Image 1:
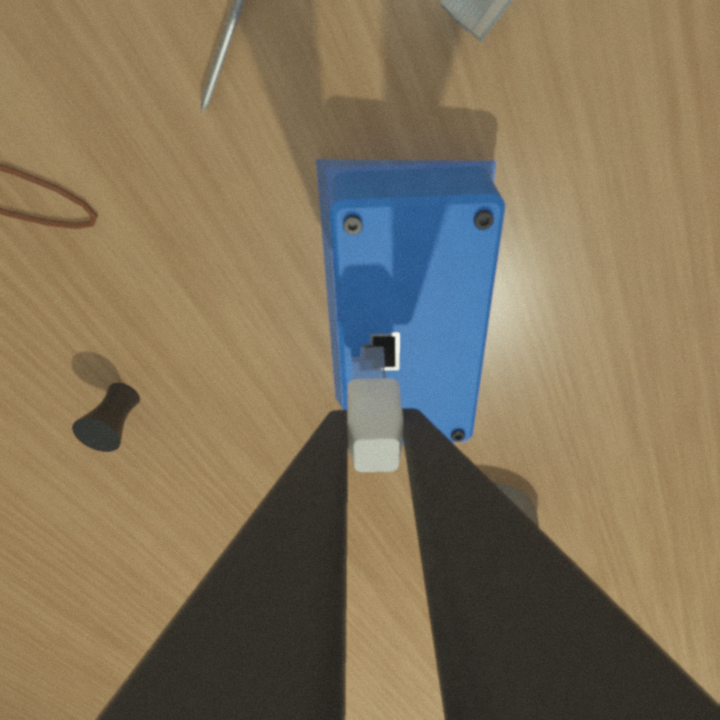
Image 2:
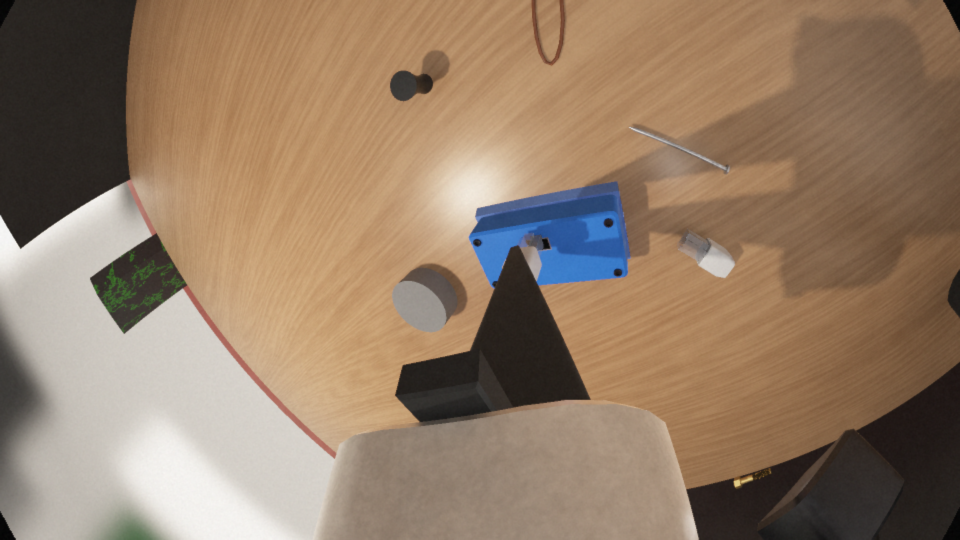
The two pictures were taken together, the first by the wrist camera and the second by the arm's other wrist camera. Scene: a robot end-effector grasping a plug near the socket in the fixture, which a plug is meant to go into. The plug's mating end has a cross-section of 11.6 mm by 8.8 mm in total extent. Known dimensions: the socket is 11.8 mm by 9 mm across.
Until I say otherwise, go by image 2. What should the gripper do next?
Shift the plug 4.0 mm right and 2.0 mm farther from the camera. Then push it straight in.

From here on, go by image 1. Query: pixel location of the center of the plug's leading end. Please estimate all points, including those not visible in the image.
[371, 362]

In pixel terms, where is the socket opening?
[384, 352]

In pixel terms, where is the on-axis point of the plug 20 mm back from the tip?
[374, 411]

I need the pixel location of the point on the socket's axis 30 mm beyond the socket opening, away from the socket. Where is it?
[391, 427]

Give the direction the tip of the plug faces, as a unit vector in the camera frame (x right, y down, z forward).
[-0.02, -0.63, 0.78]

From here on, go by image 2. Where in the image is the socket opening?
[538, 244]

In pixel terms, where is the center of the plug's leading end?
[532, 241]

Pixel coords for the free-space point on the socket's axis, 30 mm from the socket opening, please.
[526, 279]

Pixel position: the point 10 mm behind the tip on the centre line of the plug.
[528, 252]

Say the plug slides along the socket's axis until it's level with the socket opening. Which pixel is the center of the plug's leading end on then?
[532, 239]

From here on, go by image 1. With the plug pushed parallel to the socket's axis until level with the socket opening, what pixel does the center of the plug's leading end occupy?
[371, 358]

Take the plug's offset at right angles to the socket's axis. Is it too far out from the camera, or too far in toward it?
Too far out from the camera, 2.0 mm.

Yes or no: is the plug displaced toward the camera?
No
